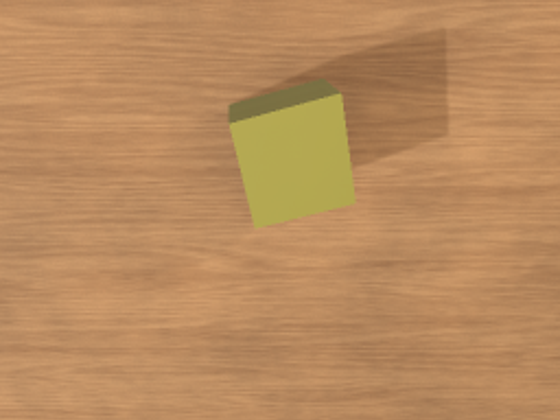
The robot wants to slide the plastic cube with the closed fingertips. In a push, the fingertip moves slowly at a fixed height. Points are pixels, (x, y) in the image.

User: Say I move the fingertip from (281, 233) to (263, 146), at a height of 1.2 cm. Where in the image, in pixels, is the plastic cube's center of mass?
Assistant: (289, 152)

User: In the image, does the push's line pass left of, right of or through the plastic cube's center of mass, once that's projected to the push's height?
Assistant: Left of it

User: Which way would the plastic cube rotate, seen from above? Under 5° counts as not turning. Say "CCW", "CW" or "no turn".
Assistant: CW
